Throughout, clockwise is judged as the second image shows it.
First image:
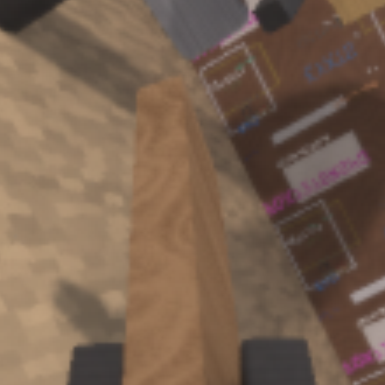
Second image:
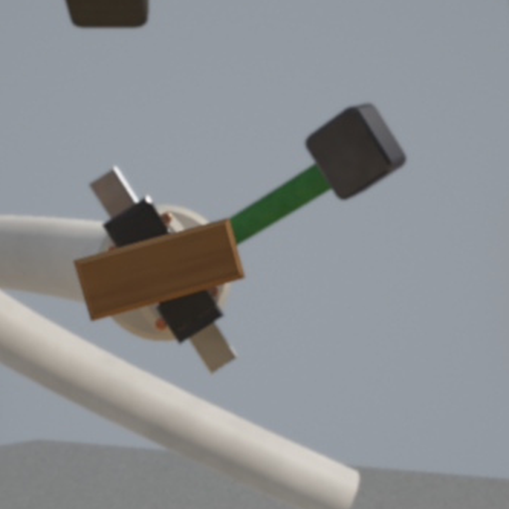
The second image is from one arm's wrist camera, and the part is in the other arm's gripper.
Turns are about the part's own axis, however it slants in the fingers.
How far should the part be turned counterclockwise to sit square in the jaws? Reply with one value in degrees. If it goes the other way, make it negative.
17
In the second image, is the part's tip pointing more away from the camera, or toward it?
toward
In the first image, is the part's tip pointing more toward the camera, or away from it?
away
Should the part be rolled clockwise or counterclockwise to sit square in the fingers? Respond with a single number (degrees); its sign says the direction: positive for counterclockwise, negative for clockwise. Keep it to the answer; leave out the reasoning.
17
